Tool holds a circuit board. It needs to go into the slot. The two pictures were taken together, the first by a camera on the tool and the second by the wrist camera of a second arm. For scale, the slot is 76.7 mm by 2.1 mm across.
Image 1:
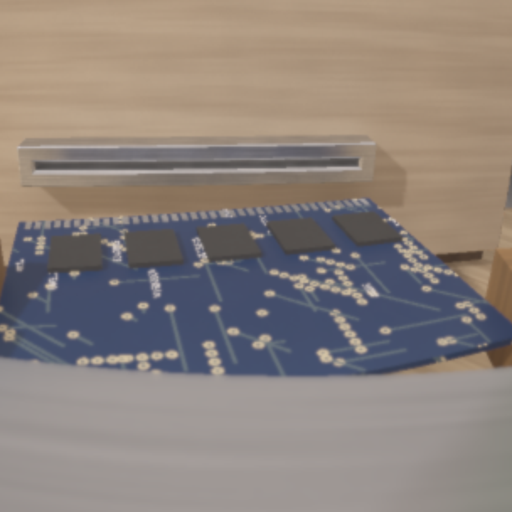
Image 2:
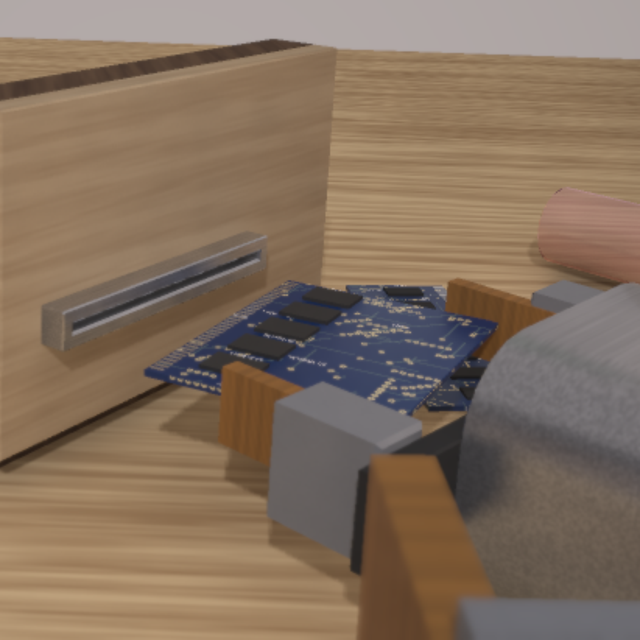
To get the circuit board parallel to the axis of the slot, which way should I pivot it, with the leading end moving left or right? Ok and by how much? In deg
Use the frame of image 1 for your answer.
right, 8°
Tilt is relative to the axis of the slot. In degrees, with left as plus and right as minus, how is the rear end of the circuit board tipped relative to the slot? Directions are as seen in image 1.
-8°
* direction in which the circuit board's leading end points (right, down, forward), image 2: [-0.86, -0.15, 0.49]
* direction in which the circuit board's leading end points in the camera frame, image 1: [-0.24, -0.25, 0.94]
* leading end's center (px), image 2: (222, 323)
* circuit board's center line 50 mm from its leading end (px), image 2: (414, 366)
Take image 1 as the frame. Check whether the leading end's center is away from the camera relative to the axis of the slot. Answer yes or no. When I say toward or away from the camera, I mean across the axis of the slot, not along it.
yes
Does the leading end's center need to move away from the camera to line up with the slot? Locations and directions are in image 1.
no
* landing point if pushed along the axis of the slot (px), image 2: (175, 308)
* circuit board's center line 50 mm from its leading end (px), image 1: (263, 352)
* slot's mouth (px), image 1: (198, 166)
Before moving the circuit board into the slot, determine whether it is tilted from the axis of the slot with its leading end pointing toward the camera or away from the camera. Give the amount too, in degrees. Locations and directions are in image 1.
0°
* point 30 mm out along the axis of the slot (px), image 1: (202, 219)
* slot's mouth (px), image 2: (175, 288)
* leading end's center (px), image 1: (201, 214)
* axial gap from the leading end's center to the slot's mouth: 15.1 mm
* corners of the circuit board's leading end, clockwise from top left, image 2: (147, 366), (285, 281), (285, 287), (147, 373)
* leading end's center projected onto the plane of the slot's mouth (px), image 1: (198, 188)
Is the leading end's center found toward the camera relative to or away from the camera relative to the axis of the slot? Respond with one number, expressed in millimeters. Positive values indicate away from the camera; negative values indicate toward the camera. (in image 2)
+2.4
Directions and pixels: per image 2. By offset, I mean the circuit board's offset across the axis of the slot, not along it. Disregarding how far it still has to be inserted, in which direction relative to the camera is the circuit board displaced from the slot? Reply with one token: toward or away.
away
